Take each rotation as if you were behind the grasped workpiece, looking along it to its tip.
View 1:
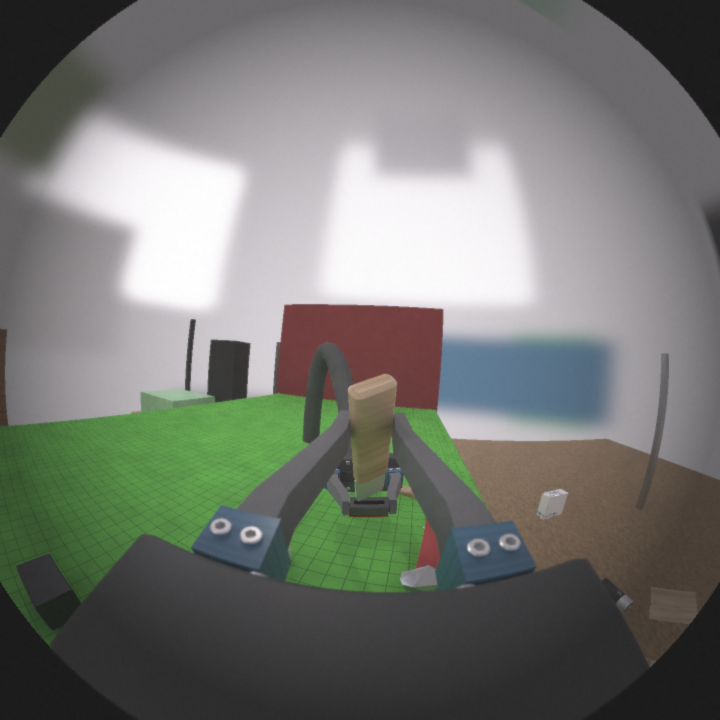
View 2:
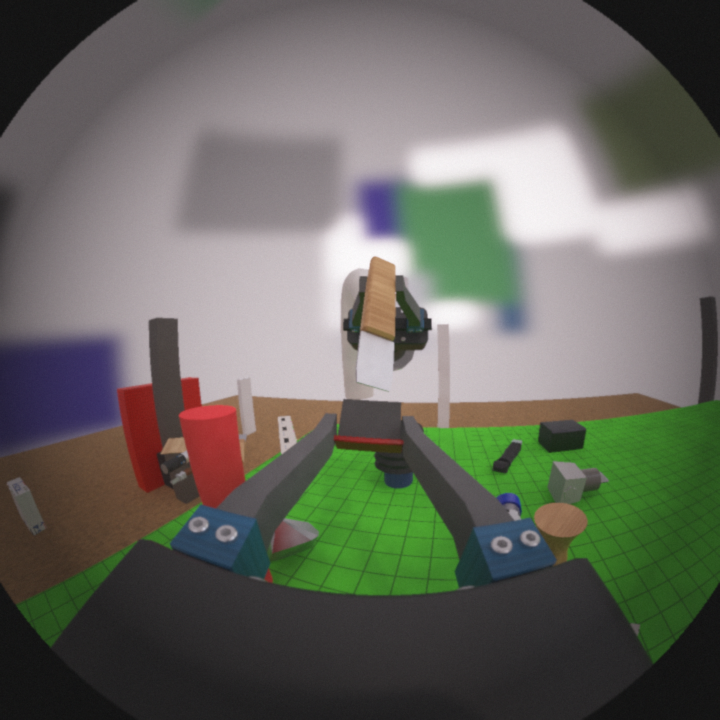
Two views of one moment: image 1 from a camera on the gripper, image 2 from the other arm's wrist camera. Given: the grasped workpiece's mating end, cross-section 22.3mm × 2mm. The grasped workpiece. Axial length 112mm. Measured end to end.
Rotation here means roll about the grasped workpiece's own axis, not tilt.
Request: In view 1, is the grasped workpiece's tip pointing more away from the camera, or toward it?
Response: Away
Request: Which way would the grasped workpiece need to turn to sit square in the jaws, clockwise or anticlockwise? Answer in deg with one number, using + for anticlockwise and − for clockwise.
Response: -31
